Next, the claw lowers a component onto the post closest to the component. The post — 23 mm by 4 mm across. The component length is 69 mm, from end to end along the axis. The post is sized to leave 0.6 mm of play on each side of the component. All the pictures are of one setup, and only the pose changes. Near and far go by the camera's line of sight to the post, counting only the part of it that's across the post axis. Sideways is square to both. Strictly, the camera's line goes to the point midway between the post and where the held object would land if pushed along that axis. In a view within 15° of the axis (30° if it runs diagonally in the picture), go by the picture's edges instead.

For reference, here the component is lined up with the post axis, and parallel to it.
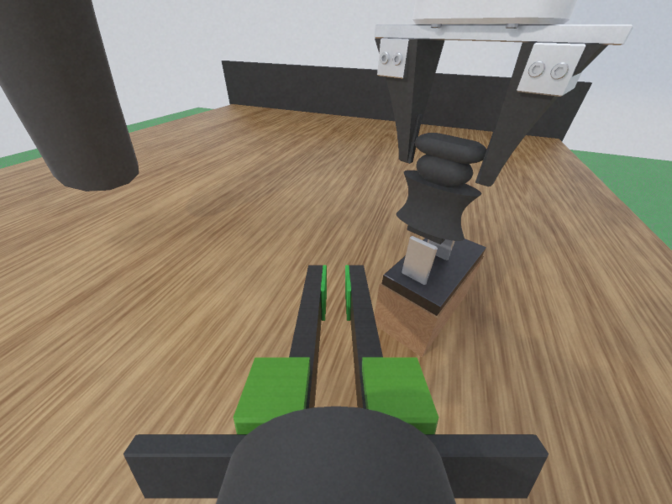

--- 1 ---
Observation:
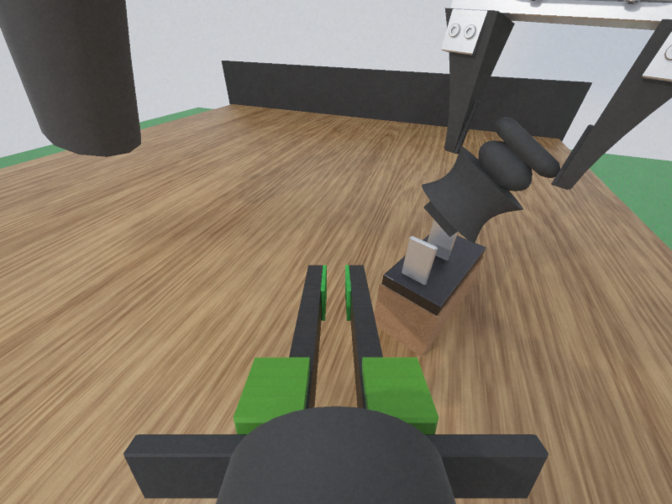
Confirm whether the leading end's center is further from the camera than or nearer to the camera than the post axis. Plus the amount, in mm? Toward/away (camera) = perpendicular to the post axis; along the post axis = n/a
2.5 mm nearer
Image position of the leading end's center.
(438, 220)
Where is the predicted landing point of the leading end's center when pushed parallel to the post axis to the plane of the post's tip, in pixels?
(431, 245)
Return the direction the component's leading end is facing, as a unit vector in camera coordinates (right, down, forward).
[-0.52, 0.56, 0.65]

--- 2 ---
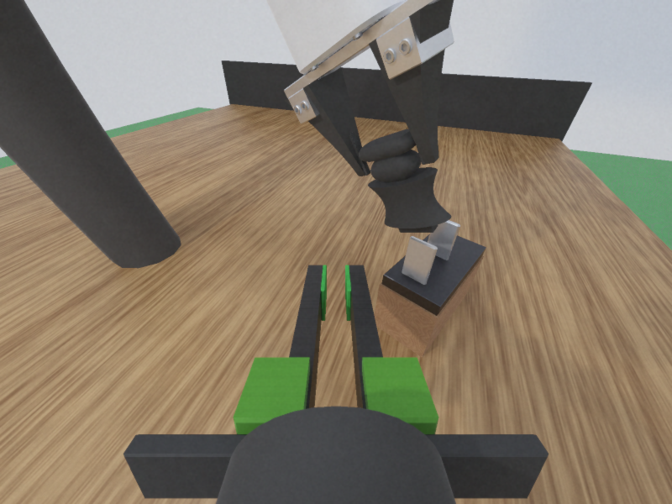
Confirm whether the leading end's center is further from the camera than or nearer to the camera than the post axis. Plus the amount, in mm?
3.5 mm nearer
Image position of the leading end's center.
(418, 229)
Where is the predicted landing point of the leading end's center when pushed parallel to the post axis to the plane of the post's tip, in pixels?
(415, 242)
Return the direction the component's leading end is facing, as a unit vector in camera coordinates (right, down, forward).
[0.44, 0.78, 0.45]

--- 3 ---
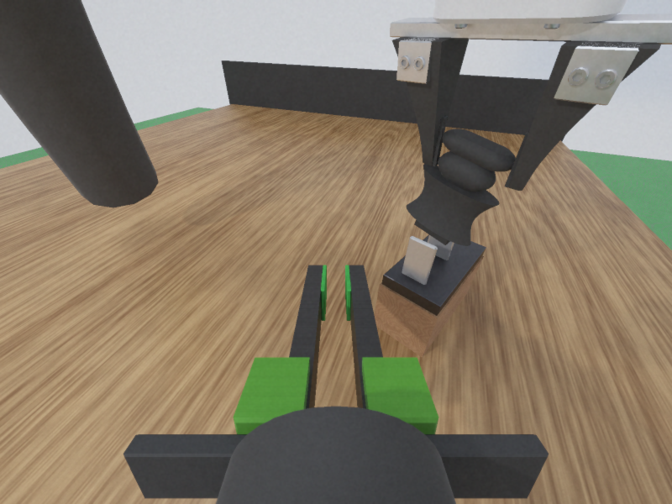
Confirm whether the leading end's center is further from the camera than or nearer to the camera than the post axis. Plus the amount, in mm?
0.4 mm nearer
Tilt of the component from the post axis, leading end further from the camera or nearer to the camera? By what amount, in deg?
3.7 deg further
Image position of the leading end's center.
(432, 232)
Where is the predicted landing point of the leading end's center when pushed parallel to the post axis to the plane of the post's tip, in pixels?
(428, 243)
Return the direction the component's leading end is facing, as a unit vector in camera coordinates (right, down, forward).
[-0.16, 0.69, 0.70]

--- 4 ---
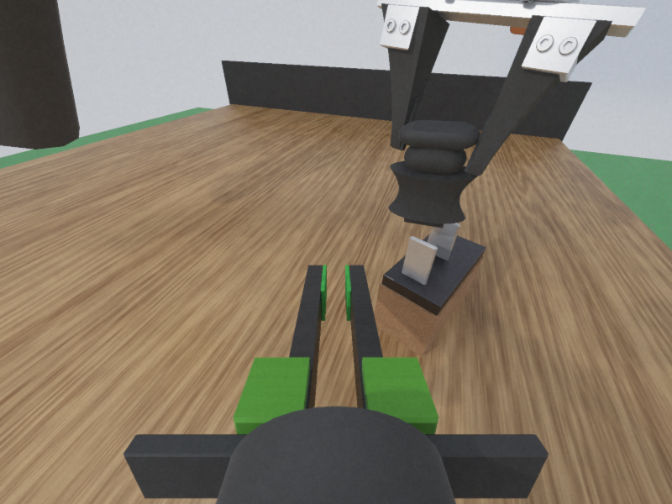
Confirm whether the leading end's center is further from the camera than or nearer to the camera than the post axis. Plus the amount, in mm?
1.4 mm further
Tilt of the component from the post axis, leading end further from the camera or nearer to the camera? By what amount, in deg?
10.5 deg further
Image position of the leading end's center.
(423, 221)
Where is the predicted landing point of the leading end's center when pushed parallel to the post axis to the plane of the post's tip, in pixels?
(419, 239)
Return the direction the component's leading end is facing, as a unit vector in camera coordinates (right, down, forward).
[0.11, 0.68, 0.72]

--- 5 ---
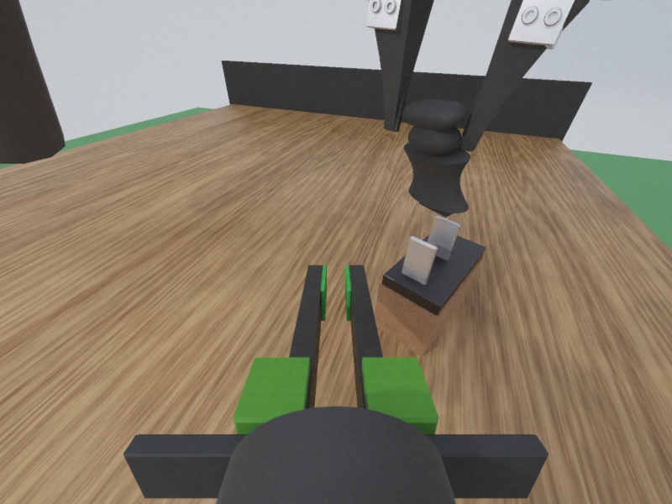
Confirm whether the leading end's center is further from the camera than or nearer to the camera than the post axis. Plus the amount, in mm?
6.2 mm further
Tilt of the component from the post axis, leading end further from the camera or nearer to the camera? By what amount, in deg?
8.3 deg further
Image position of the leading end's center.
(436, 207)
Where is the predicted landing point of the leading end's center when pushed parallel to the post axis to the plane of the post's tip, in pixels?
(427, 238)
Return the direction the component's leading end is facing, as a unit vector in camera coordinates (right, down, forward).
[0.27, 0.74, 0.62]

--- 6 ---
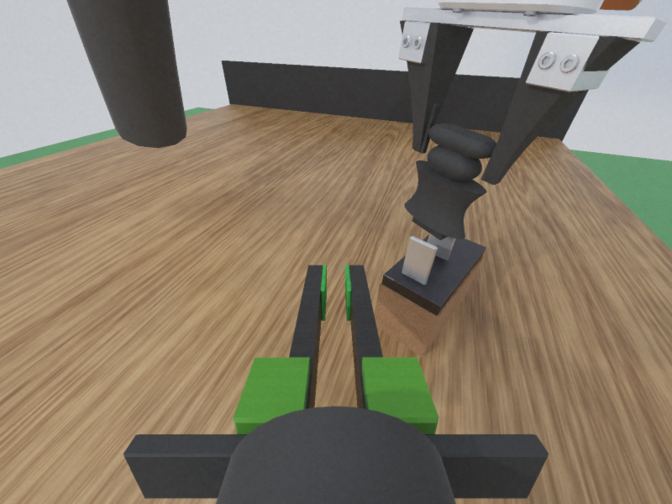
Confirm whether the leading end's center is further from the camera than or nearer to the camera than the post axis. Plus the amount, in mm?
1.5 mm further
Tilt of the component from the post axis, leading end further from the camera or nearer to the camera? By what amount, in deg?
0.4 deg further
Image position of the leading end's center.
(429, 228)
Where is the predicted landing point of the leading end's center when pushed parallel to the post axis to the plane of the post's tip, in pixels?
(425, 241)
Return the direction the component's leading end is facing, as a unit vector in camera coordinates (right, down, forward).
[-0.08, 0.76, 0.64]

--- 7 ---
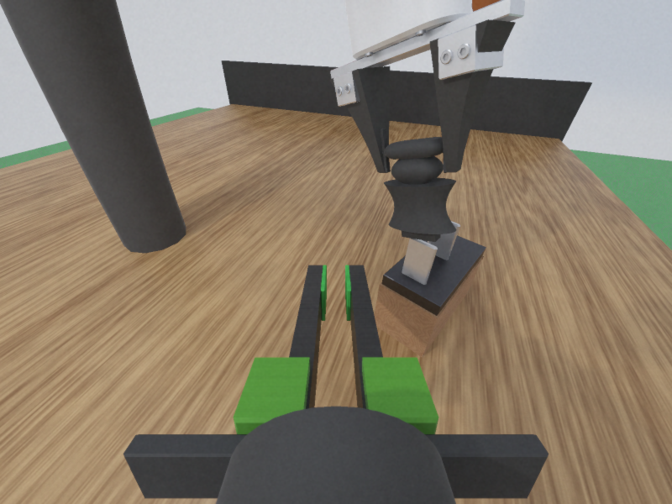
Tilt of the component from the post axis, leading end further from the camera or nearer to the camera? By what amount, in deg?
6.6 deg nearer
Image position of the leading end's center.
(420, 237)
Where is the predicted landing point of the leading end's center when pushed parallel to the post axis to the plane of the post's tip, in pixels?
(419, 241)
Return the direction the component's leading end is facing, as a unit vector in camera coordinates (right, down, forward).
[0.19, 0.88, 0.43]
